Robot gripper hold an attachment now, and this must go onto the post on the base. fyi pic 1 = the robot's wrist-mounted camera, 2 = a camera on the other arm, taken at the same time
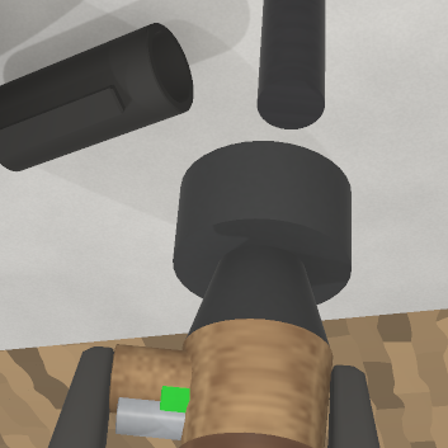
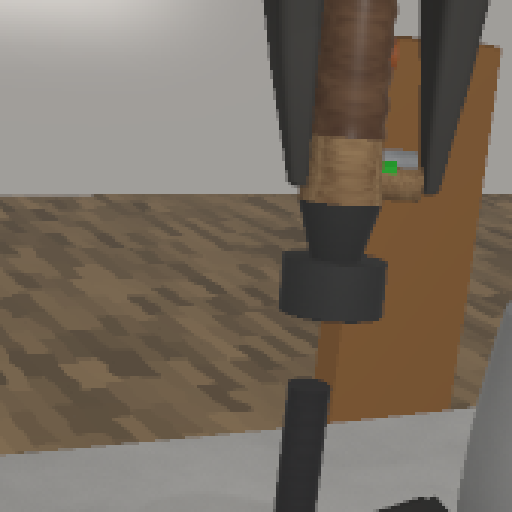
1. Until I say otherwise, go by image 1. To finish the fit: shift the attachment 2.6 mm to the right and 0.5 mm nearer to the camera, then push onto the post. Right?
Not yet. Tilt the attachment's back end 6 deg nearer to the camera, pivoting on its leading end. Then make that move, and guide it straight on.
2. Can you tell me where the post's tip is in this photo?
[290, 105]
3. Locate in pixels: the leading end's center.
[265, 192]
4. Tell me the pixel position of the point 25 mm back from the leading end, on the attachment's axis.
[255, 389]
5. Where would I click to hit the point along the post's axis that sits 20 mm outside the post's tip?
[286, 229]
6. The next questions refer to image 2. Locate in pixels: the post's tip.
[309, 384]
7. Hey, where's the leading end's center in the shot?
[330, 313]
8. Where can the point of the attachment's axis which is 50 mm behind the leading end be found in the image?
[353, 44]
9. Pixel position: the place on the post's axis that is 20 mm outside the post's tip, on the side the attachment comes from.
[321, 283]
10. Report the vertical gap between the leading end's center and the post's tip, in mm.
14.1 mm
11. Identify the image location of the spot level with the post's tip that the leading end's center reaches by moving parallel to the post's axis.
[321, 383]
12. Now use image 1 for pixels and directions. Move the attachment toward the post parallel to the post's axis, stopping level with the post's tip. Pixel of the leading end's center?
[269, 108]
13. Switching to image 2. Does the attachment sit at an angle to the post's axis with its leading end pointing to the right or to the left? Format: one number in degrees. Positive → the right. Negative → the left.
2
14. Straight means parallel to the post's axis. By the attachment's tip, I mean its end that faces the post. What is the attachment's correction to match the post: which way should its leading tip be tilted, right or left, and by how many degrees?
Left, 2 degrees
